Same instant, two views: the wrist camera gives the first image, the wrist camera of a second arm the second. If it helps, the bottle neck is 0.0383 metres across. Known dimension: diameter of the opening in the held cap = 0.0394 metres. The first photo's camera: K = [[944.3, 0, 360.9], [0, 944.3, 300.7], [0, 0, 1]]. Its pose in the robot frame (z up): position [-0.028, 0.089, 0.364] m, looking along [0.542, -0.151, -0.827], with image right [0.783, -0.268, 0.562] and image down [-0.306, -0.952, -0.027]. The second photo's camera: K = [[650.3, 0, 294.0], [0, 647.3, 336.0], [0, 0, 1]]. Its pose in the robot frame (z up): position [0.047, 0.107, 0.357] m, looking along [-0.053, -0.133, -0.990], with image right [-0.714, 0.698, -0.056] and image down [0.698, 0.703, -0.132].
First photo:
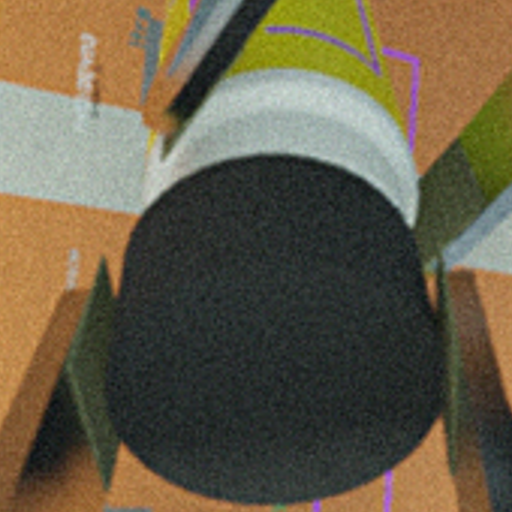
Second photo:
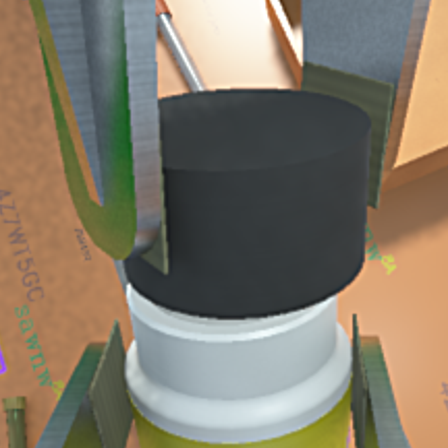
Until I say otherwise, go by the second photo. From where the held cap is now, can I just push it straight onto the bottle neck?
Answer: No. Shift the held cap 0.003 m left. Then slide it straight on.
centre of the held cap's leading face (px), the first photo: (273, 280)
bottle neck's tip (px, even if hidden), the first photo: (287, 269)
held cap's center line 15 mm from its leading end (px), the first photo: (277, 350)
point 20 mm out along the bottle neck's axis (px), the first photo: (294, 361)
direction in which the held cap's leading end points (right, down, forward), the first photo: [-0.11, -0.63, 0.77]
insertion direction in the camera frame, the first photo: [-0.11, -0.63, 0.77]
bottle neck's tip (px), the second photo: (232, 277)
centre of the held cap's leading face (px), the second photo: (245, 255)
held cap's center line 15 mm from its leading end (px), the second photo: (239, 175)
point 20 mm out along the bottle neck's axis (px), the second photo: (223, 172)
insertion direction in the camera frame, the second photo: [0.02, 0.82, 0.57]
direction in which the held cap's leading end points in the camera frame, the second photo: [0.02, 0.82, 0.57]
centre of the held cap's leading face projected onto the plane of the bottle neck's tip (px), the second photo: (247, 276)
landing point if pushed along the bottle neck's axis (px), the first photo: (272, 261)
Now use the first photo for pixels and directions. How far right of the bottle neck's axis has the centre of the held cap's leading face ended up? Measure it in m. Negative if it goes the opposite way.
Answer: -0.002
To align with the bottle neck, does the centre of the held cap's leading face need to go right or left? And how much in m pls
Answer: right, 0.002 m
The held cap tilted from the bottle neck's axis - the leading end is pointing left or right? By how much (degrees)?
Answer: 0 deg
